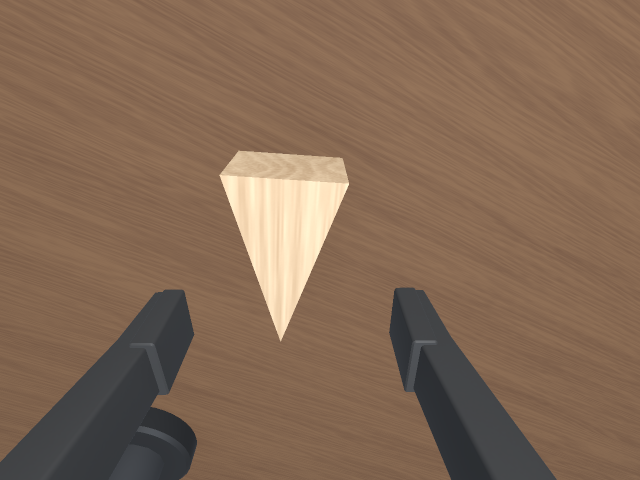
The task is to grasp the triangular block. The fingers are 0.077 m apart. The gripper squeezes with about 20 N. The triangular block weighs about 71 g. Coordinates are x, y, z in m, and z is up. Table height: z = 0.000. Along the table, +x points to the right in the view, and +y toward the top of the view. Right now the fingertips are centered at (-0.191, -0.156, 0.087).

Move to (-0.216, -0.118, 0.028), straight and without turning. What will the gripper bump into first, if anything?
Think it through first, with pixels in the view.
Path of the gripper's tip: (290, 312) to (243, 170)
Height above the table: 0.087 m to 0.028 m
After 0.055 m, a finger hits the triangular block at (340, 183).
Answer: The triangular block
